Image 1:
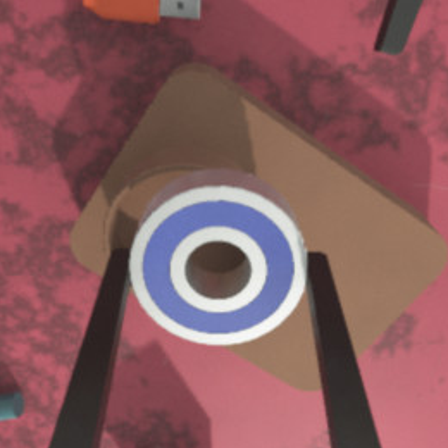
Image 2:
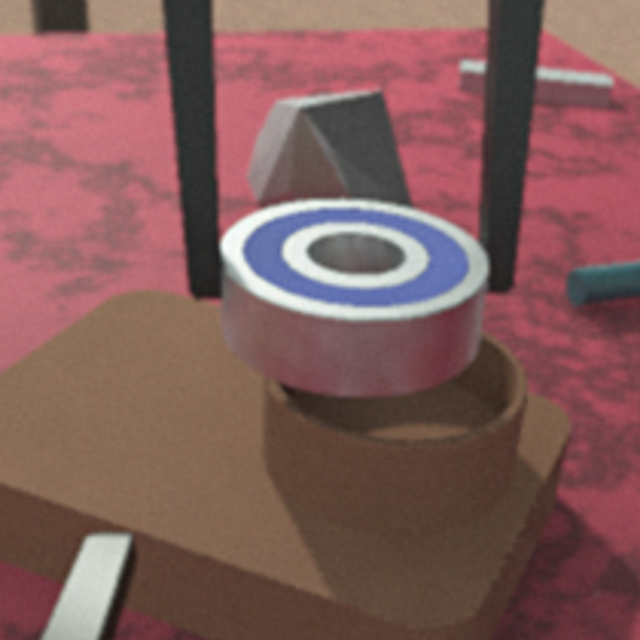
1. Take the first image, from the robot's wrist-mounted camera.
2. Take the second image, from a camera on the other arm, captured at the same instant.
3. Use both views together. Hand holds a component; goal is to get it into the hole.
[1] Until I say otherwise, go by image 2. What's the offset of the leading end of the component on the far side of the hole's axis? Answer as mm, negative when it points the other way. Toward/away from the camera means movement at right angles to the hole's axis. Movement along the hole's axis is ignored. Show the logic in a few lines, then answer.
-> Image 2: leading end at (351, 326), hole at (396, 369)
Image 1: leading end at (218, 246), hole at (184, 243)
Let g be the gap along the axis, d the offset away from image 2's camera, and s the offset to the right in image 2
s ≈ -8.4 mm
In image 2 it looks 6.3 mm out along the axis: 0.86 g + 0.52 d + 0.01 s = 6.3
In image 1 it looks -0.6 mm out along the axis: 0.44 g + 0.89 d - 0.07 s = -0.6
Solving: g = 11.7 mm, d = -7.1 mm
Final answer: -7.1
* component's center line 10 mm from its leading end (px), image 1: (218, 264)
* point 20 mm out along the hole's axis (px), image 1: (179, 278)
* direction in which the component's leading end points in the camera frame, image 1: [0.03, -0.38, 0.93]
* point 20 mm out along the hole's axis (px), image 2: (406, 267)
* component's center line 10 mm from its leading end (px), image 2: (354, 272)
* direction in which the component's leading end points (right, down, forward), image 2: [-0.08, 0.81, 0.58]
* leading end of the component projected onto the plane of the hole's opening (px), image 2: (347, 386)
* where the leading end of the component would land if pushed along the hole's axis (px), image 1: (218, 227)
